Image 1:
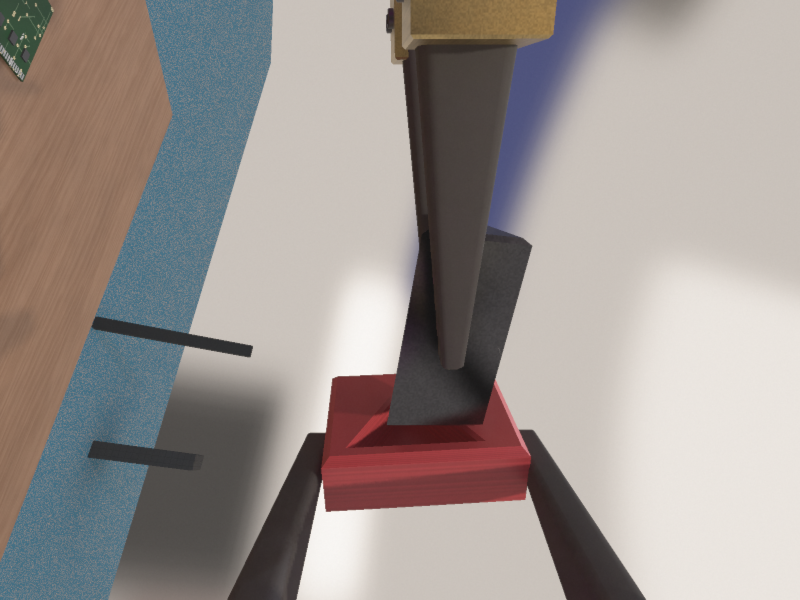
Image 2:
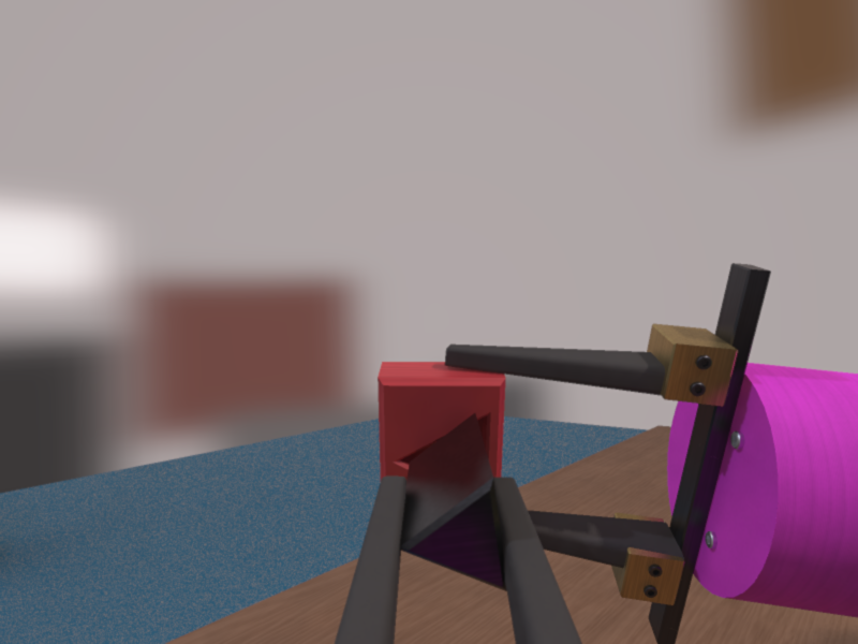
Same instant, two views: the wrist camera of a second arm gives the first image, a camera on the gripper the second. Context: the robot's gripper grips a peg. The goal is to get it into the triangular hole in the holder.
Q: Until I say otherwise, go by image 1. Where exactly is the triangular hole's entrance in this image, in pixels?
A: (412, 418)
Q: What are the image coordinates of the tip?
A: (427, 410)
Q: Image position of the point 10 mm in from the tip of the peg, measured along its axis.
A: (434, 378)
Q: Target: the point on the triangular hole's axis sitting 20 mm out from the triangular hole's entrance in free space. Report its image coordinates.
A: (412, 353)
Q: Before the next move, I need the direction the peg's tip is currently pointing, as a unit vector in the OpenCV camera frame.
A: [-0.16, 0.91, 0.38]
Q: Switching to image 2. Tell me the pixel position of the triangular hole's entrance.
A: (456, 462)
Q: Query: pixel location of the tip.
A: (456, 454)
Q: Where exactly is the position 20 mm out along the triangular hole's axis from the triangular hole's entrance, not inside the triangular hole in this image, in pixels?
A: (460, 501)
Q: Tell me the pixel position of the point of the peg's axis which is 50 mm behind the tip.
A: (466, 540)
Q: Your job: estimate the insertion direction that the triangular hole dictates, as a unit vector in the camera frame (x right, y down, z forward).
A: [0.01, -0.26, 0.96]
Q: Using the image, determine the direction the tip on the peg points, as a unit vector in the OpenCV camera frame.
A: [0.01, -0.10, 1.00]
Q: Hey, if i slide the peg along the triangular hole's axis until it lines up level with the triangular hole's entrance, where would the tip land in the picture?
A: (456, 450)
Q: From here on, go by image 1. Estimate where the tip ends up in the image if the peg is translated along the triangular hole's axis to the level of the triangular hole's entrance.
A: (427, 417)
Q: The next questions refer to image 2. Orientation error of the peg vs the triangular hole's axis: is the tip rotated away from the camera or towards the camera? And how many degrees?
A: away, 10°
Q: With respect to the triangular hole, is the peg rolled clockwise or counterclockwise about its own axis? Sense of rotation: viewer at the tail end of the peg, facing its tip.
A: counterclockwise
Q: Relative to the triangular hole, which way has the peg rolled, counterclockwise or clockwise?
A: counterclockwise
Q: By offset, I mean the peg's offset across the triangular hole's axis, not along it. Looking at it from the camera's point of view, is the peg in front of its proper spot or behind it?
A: front
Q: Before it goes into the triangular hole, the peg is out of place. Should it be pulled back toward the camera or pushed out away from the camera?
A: Pushed out
